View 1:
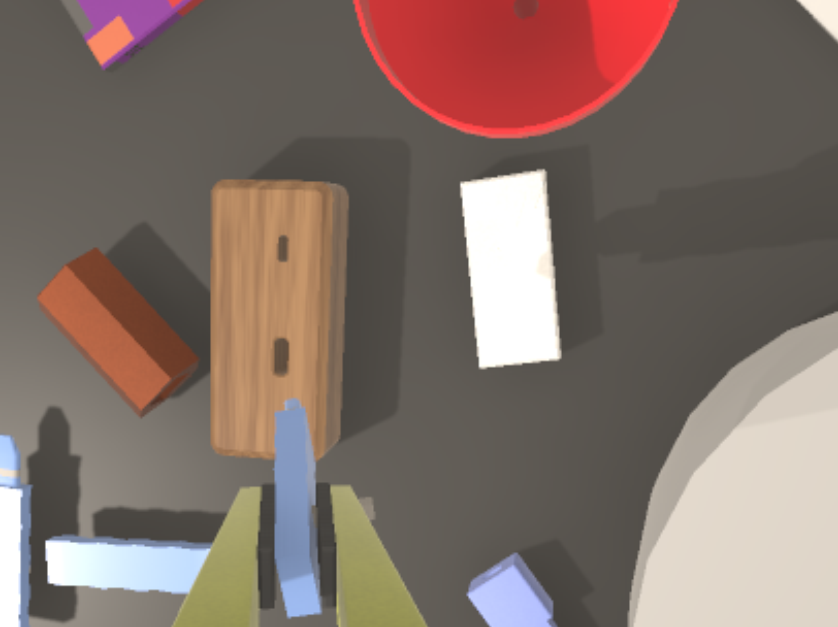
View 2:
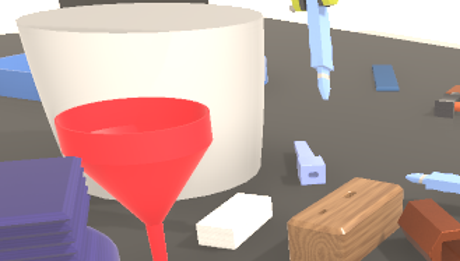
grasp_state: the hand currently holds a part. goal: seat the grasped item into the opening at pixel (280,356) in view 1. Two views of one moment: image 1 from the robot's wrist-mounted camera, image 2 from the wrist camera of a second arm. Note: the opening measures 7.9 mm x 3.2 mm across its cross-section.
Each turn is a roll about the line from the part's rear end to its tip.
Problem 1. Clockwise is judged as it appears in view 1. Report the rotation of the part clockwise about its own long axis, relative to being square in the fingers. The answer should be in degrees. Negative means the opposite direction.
-9
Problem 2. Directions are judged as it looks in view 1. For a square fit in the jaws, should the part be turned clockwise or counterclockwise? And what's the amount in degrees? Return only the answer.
9° clockwise
